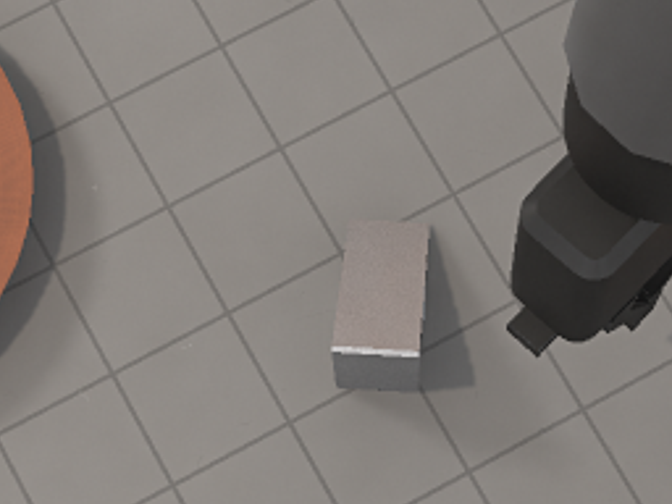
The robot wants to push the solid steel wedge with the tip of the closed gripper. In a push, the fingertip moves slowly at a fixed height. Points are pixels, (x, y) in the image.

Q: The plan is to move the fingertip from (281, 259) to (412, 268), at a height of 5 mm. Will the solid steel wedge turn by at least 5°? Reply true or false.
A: true
